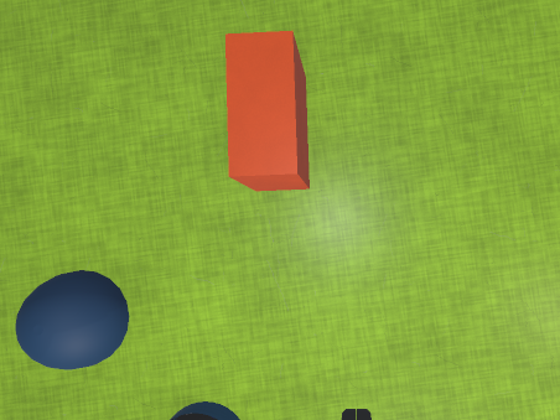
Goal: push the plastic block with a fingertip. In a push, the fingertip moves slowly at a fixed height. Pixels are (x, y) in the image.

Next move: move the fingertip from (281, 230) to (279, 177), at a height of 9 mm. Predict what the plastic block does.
It slides along with almost no turn.
